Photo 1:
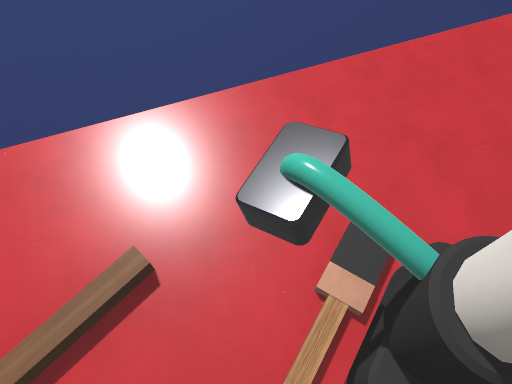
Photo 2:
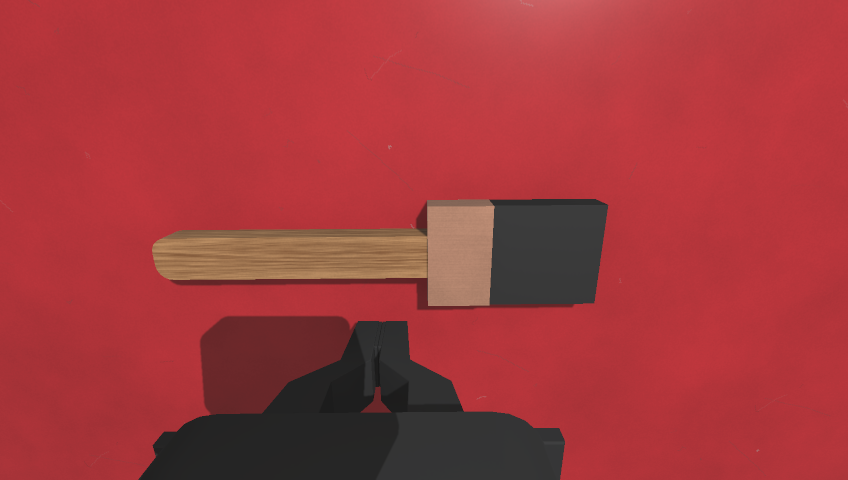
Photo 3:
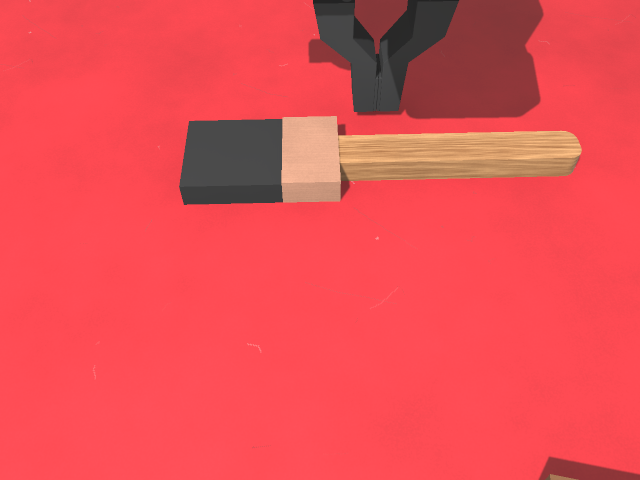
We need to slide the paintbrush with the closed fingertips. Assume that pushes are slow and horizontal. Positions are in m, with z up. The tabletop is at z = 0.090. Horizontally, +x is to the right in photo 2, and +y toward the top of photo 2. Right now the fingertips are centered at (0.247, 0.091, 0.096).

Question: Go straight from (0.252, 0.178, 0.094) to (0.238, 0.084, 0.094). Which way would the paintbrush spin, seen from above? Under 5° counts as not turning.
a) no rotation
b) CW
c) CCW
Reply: c
